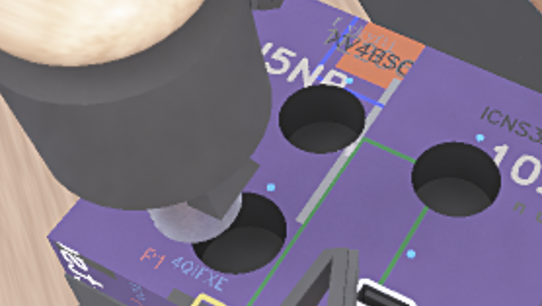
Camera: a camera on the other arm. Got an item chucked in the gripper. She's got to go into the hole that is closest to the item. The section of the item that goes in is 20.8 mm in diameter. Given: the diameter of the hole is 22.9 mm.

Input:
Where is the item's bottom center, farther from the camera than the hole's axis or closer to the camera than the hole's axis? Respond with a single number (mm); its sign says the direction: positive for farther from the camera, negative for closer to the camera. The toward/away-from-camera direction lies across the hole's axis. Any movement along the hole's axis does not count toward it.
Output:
2.7

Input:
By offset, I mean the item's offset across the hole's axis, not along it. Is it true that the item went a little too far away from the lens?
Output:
Yes

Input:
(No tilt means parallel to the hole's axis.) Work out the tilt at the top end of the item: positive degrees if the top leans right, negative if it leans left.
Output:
-5°
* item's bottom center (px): (197, 204)
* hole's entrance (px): (239, 231)
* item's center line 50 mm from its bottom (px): (139, 69)
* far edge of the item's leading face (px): (189, 170)
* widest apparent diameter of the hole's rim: 97 px
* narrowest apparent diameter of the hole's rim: 81 px
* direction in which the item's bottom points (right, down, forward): [0.02, 0.57, 0.82]

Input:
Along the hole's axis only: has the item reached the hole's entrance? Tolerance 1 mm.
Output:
no
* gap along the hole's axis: 11.7 mm
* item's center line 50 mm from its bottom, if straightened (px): (160, 64)
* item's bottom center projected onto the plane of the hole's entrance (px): (204, 230)
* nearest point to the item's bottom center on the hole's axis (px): (233, 206)
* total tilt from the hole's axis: 5°
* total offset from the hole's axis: 8.3 mm
